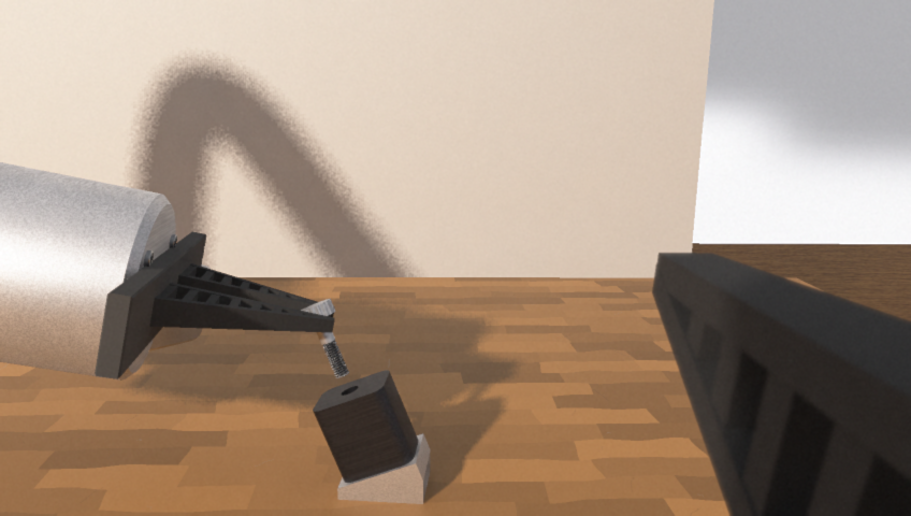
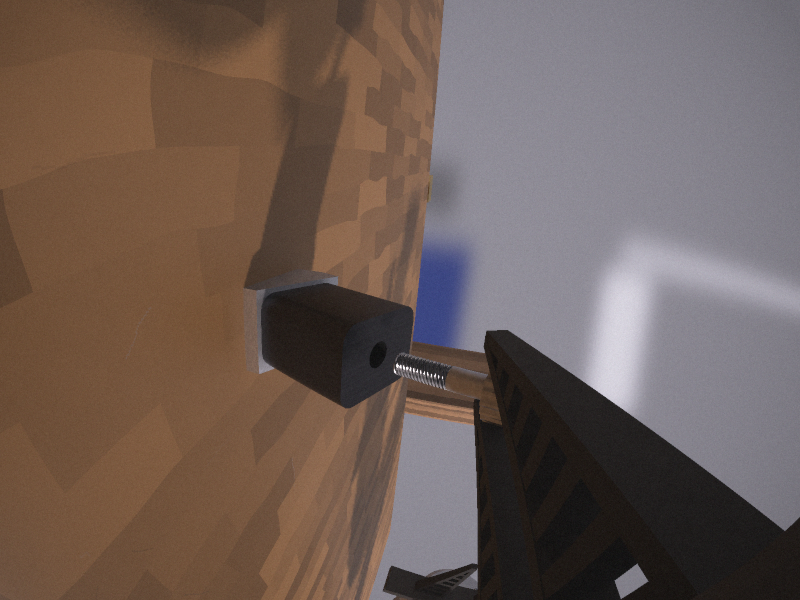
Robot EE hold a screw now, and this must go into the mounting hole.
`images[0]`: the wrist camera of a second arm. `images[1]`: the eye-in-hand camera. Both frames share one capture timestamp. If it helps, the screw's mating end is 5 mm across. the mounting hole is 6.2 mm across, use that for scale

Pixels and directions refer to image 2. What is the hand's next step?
Tilt the screw's rear end 4° toward the bottom of the picture and 4° further from the camera, pivoting on its tip. Then push it straight in.
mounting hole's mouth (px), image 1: [349, 390]
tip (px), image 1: [342, 375]
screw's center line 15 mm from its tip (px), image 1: [324, 333]
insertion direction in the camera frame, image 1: [0.36, 0.92, 0.18]
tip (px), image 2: [399, 363]
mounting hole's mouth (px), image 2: [378, 354]
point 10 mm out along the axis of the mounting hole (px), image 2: [417, 370]
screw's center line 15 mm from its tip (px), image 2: [465, 382]
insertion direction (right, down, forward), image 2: [-0.83, -0.23, 0.51]
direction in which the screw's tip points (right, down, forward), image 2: [-0.82, -0.15, 0.56]
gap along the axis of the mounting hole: 5.6 mm
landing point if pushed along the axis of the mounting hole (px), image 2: [378, 355]
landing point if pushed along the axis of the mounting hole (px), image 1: [349, 390]
